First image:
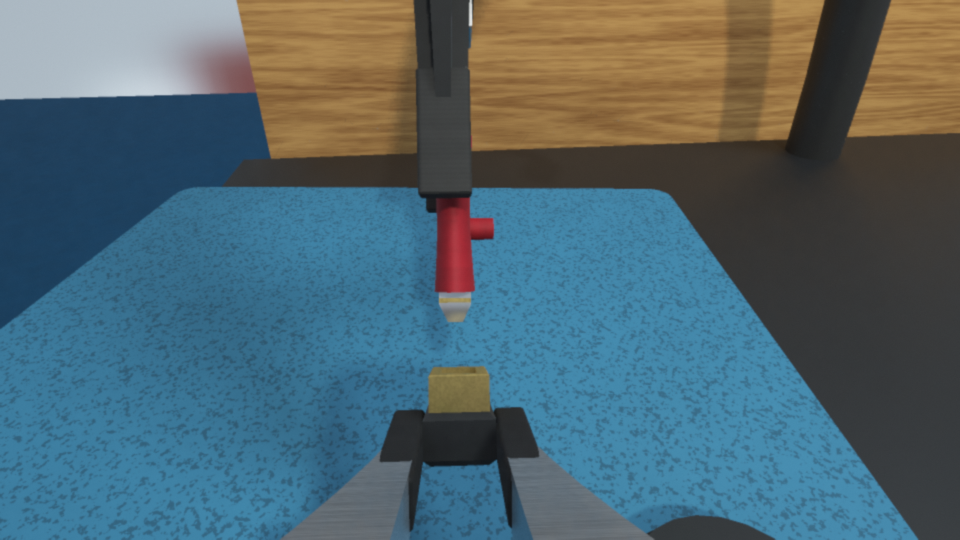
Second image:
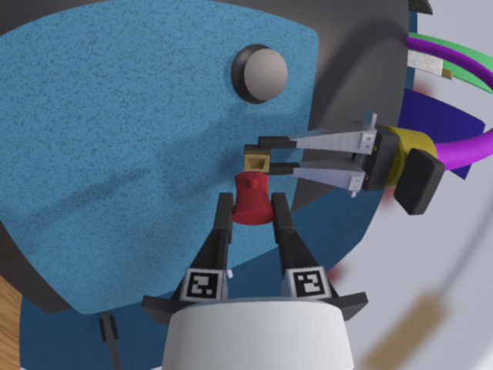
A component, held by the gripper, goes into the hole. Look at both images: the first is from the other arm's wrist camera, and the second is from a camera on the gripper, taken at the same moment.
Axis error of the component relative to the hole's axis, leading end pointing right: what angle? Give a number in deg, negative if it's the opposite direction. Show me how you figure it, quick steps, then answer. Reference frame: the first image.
Leading end at [455, 320]
30 mm back along its center line: [453, 220]
If it were straight, that would be at [454, 221]
The difference has a component of 0.5 px left
At about 3.32 px/mm, that's 0.5 / 3.32 = 0.2 mm
Its back end leans asin(0.2 / 30) = 0° that way
Answer: 0

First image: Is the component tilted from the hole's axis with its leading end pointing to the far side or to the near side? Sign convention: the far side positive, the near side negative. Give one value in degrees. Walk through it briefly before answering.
If it were straight, the component would be seen about 89° from end-on
It's seen about 85° from end-on
Its back end leans 89 - 85 = 4° to the near side, so its leading end points to the far side
Answer: 4

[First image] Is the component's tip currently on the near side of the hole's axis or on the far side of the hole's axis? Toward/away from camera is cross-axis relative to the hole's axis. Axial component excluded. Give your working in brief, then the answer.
The first image: leading end at [455, 320], hole at [458, 370]
The second image: leading end at [251, 172], hole at [256, 163]
Let g be the gap along the axis, d the offset away from the first image's camera, and s the offset to the right in the first image
s ≈ -0.8 mm
In the first image it looks 14.6 mm out along the axis: 0.99 g + 0.1 d = 14.6
In the second image it looks -3.8 mm across the axis (right is positive): -1.0 d - 0.05 s = -3.8
Solving: g = 14.4 mm, d = 3.8 mm
Answer: far side
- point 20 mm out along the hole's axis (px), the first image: [457, 301]
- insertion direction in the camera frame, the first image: [0.02, 1.00, -0.08]
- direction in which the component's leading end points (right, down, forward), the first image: [0.02, 1.00, -0.01]
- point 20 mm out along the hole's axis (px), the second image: [255, 175]
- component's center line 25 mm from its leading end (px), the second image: [252, 189]
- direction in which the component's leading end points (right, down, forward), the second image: [0.00, -0.55, 0.84]
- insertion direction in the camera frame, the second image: [0.08, -0.54, 0.84]
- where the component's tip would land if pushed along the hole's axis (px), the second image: [252, 164]
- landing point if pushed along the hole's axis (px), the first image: [456, 368]
